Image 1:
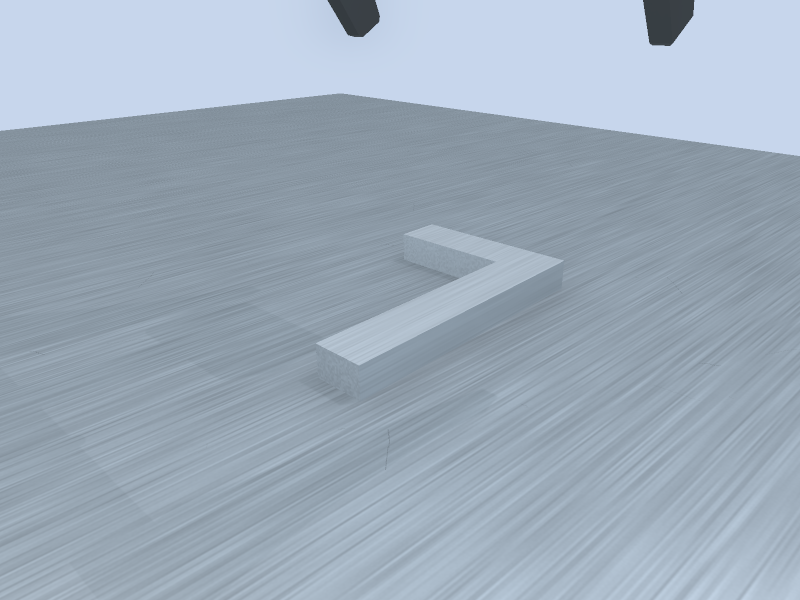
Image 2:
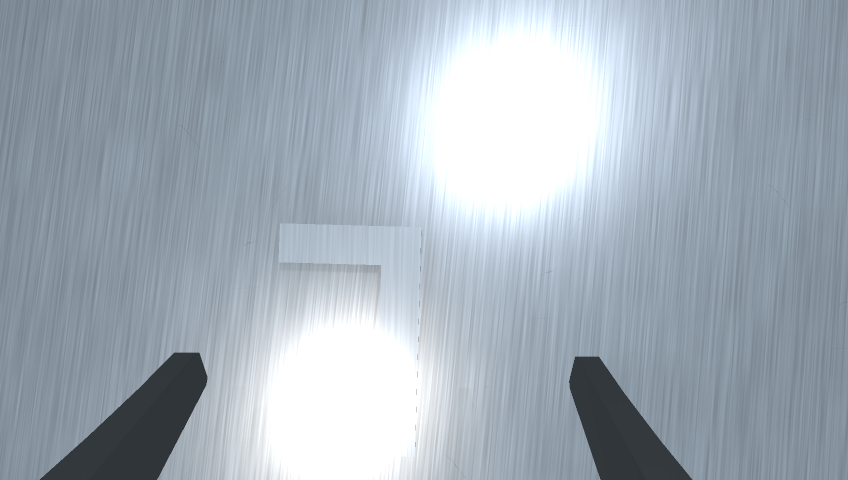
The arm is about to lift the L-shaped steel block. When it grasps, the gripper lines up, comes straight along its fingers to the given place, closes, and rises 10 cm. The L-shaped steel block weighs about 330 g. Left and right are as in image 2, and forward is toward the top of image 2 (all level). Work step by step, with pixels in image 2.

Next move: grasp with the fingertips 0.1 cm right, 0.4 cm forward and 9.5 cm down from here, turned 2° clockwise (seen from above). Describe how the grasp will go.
Open fingertips: (303, 304) and (507, 313)
Their height above the table: 0.6 cm
Way in: clear.
The fingers overlap it by 1.1 cm from their tips.
Width at the pads: 1.9 cm
Once gripped, the pads press on it head-on.
Weight: about 330 g
Center of mass: (378, 308)
The pads can hold that.
Answer: It's held firmly, and lifts cleanly.
